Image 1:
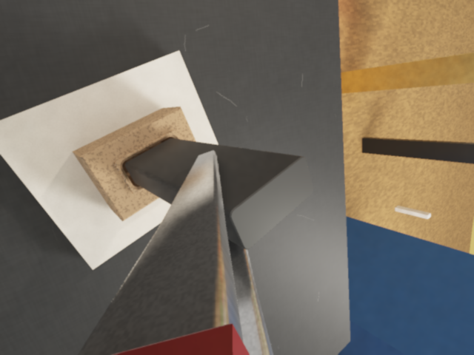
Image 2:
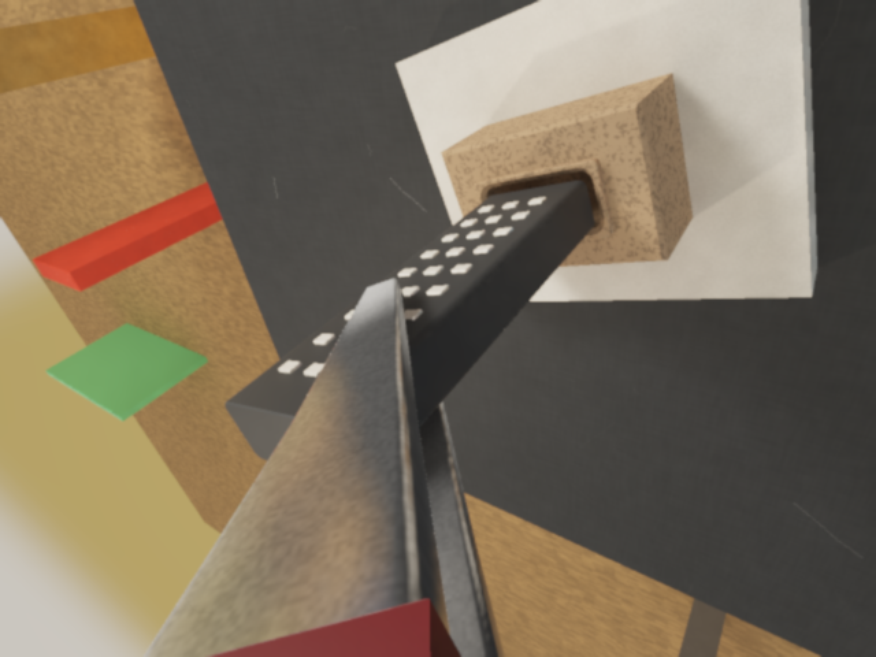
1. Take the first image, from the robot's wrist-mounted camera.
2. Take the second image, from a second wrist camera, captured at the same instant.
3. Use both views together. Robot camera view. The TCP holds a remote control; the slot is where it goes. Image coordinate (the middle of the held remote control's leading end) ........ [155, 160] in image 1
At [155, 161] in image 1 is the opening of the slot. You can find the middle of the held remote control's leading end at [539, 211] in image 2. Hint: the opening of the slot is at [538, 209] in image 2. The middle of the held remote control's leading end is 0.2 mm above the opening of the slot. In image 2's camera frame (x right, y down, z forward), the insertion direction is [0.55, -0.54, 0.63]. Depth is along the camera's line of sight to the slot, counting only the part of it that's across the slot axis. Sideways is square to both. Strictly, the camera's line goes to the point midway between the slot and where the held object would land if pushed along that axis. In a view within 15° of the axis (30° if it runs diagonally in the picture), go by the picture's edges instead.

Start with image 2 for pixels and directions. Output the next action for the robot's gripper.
It's lined up and straight, so push it straight in.
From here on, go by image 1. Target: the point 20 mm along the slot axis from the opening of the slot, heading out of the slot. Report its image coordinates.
[166, 164]
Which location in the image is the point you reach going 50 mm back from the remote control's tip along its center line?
[185, 170]
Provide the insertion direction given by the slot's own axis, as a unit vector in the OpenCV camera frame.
[-0.59, -0.16, 0.79]
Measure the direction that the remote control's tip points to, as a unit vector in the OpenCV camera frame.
[-0.59, -0.17, 0.79]
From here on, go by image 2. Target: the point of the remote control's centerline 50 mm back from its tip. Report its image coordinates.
[470, 275]
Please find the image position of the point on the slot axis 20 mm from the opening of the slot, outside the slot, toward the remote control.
[514, 232]
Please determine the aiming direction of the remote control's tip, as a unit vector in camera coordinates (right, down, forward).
[0.55, -0.54, 0.64]
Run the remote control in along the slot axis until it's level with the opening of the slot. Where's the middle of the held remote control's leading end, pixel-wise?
[539, 211]
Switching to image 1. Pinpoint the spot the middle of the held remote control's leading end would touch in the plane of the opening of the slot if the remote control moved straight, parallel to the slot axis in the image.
[154, 160]
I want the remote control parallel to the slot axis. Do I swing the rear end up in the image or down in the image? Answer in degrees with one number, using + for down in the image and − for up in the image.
0
